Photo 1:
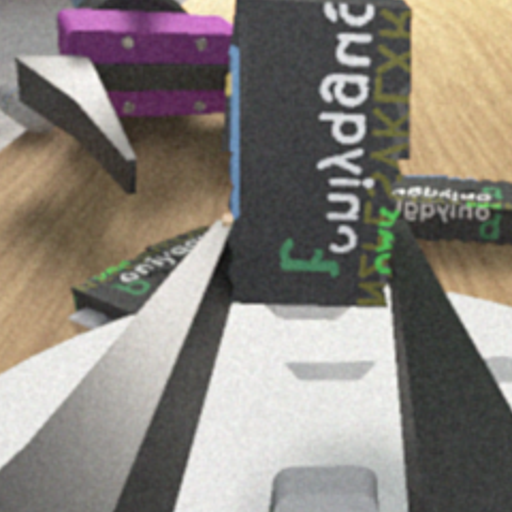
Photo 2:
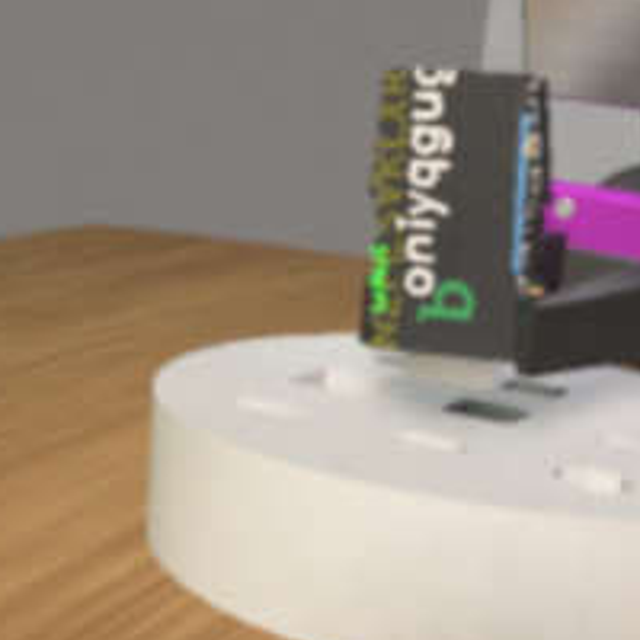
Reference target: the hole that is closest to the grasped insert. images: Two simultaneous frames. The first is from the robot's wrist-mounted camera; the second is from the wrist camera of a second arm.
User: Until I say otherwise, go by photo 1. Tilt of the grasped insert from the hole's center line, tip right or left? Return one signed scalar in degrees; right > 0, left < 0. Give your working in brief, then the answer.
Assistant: Tip at (307, 312)
50 mm back along its center line: (321, 31)
If it were straight, that would be at (296, 30)
The difference has a component of 25.8 px right
At about 6.62 px/mm, that's 25.8 / 6.62 = 3.9 mm
Its rear end leans asin(3.9 / 50) = 4° that way, so its tip points left
Final answer: -4
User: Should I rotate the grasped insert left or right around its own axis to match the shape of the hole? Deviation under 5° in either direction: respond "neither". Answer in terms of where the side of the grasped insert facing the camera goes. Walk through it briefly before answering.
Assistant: Across its tip, its midline runs from (265, 311) to (349, 313)
Matched to the hole, that would run from (265, 310) to (349, 315)
So it's rolled about 3° right
Final answer: neither
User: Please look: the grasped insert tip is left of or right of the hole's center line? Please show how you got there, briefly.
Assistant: Tip at (307, 312), hole at (330, 370)
Gap along the axis ≈ 11.8 mm
Pushed straight in, it lands at (309, 366)
Its miss has a component of 20.5 px left
Scale that way ≈ 5.38 px/mm
Offset = 20.5 / 5.38 = 3.8 mm
Final answer: Left
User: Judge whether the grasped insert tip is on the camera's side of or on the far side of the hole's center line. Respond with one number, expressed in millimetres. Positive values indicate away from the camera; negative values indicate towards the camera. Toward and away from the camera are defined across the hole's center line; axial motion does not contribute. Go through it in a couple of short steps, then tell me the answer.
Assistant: Photo 1: tip at (307, 312), hole at (330, 370)
Photo 2: tip at (452, 382), hole at (427, 440)
Let g be the gap along the axis, d the offset away from photo 1's camera, and s the offset to the right in photo 1
s ≈ -3.8 mm
In photo 1 it looks 10.4 mm out along the axis: 0.8 g + 0.6 d + 0.01 s = 10.4
In photo 2 it looks 10.8 mm out along the axis: 0.97 g - 0.24 d + 0.07 s = 10.8
Solving: g = 11.8 mm, d = 1.6 mm
Final answer: +1.6
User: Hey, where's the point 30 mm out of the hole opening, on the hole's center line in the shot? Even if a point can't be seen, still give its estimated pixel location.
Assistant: (326, 224)
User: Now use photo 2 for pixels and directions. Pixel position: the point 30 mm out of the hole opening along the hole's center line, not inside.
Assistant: (447, 278)
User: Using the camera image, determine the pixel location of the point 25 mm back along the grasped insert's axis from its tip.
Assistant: (459, 243)
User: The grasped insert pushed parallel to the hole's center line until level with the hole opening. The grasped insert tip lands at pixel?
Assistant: (444, 446)
